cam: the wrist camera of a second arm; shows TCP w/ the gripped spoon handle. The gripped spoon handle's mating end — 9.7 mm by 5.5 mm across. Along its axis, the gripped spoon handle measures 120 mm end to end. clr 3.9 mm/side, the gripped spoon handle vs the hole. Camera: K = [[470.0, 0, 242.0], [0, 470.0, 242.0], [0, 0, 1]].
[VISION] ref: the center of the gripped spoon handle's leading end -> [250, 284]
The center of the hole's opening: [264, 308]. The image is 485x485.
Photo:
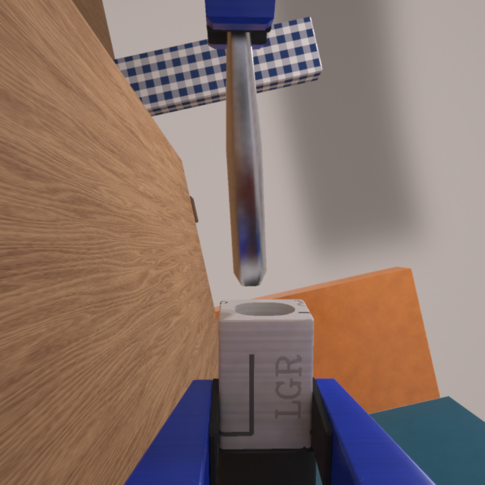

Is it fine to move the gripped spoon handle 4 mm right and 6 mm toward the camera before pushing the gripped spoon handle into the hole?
Not yet. Swing the gripped spoon handle's rear end 2.6° right and 10.3° away from the camera, pivoting on its leading end. Turn it 3.7° counterclockwise, as seen from its rear end. Then make that move, and push it straight in.
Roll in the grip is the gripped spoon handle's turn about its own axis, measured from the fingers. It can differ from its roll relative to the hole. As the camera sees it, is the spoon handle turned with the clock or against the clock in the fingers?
with
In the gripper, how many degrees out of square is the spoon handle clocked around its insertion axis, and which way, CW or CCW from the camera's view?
5.7° CW
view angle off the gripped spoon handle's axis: 66.6°
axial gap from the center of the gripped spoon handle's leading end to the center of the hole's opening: 6 mm
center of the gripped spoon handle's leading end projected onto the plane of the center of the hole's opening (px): [250, 302]
